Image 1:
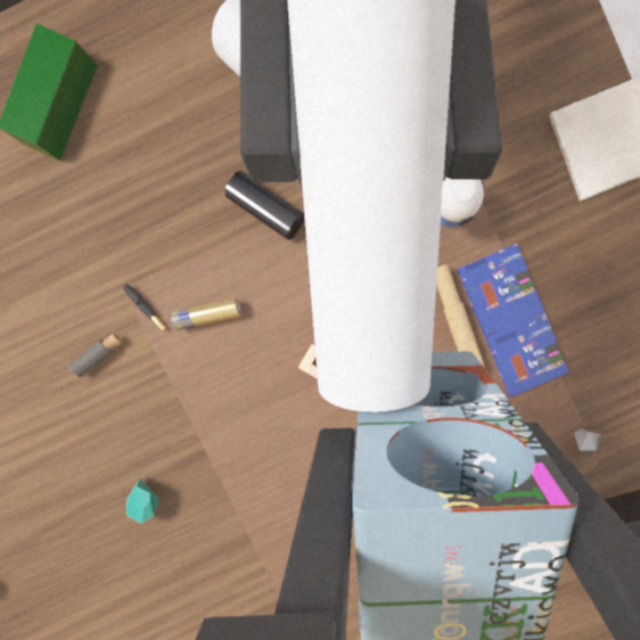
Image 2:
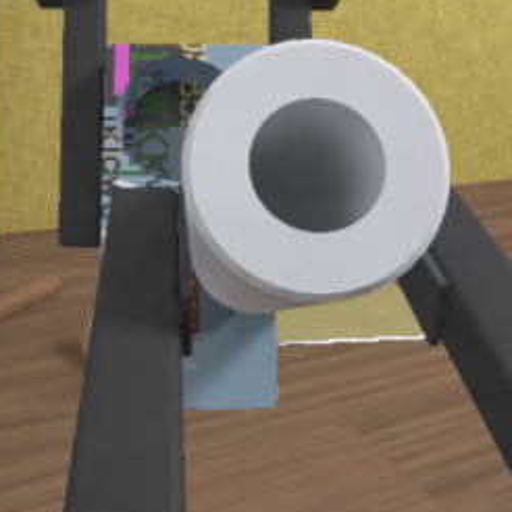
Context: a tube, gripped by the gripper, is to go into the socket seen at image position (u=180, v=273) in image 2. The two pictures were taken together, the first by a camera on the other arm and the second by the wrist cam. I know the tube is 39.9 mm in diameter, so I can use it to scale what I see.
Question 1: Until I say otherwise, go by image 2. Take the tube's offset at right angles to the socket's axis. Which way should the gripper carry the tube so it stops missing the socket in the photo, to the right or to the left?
It should carry it to the left.
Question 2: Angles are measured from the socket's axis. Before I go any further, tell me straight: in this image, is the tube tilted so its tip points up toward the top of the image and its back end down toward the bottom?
No
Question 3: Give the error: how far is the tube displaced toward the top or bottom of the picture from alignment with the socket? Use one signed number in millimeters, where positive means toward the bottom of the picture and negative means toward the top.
-8.0 mm
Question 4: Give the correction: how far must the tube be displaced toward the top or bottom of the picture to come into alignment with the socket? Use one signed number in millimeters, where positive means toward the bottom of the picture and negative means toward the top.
+8.0 mm
